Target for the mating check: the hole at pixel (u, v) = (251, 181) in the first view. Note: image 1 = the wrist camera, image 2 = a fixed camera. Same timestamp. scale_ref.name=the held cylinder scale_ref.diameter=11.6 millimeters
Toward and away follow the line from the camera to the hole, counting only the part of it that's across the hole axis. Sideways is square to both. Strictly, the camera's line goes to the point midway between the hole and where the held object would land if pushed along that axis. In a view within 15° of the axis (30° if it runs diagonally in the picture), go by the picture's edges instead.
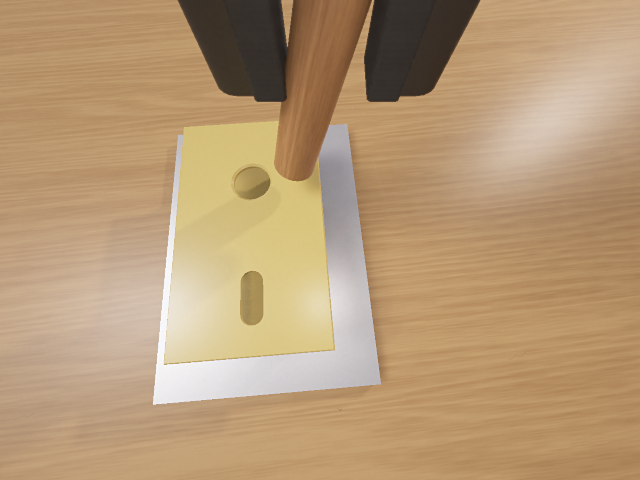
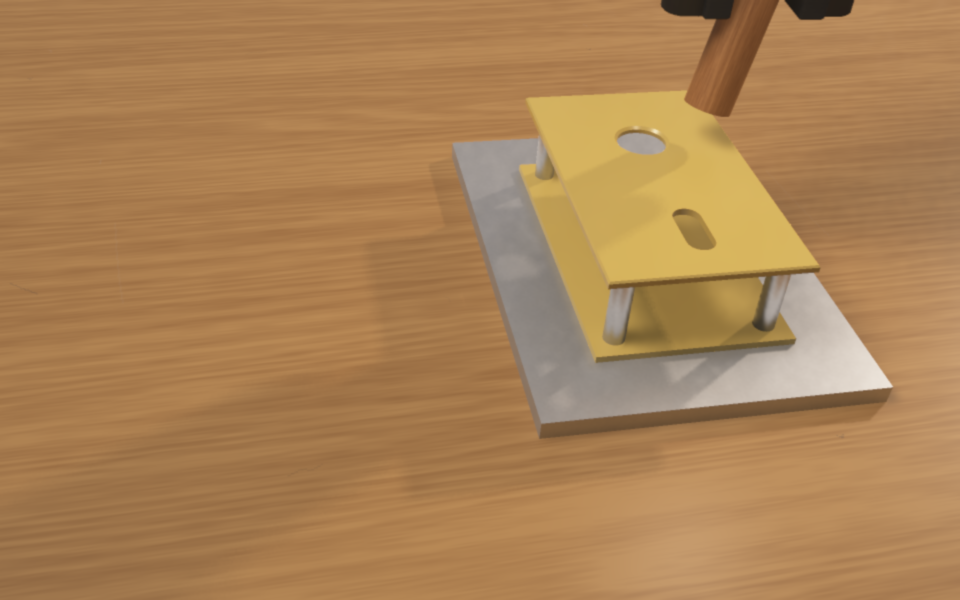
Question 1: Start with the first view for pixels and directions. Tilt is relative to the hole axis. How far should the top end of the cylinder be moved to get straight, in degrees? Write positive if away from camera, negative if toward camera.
-4°

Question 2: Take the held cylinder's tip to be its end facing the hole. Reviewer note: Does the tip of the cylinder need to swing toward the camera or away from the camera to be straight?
The tip needs to swing 4° away from the camera.

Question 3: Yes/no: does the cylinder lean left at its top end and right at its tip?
no

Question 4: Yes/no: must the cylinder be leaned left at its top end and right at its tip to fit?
yes

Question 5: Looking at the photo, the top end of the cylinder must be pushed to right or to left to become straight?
left

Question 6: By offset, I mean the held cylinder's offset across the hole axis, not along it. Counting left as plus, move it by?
14.0 mm

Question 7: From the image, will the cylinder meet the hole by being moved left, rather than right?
Yes

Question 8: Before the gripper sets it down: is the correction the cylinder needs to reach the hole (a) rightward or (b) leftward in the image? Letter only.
b
